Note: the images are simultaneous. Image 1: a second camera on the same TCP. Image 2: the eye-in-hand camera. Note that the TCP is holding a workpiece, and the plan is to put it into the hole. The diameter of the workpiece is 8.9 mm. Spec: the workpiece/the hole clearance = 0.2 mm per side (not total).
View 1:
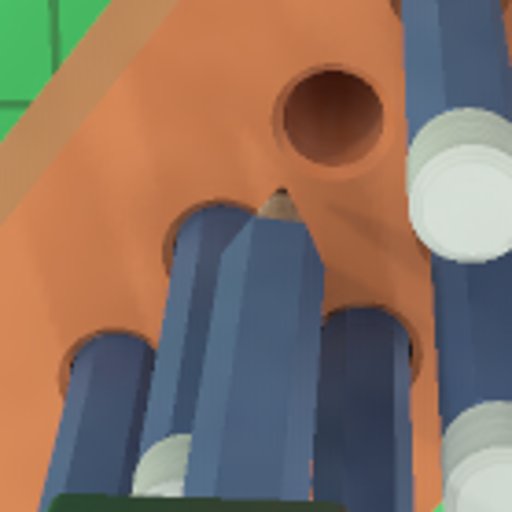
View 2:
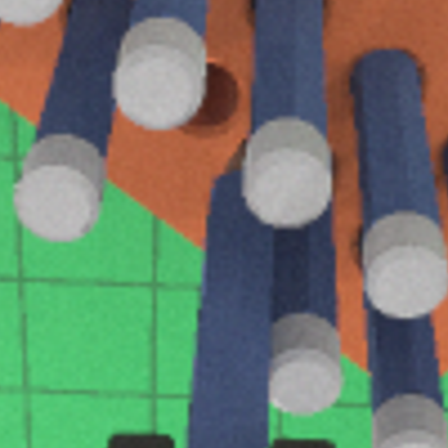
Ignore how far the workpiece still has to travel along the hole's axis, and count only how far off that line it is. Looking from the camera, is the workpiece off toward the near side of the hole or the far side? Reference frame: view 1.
Far side
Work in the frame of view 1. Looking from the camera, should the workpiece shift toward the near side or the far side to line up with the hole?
Near side
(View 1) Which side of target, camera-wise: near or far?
Far.
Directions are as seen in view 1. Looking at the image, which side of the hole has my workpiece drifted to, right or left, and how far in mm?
Left, 4 mm
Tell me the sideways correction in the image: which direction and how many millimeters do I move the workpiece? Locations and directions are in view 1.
Right, 4 mm
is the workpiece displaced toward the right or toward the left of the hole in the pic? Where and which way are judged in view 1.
toward the left
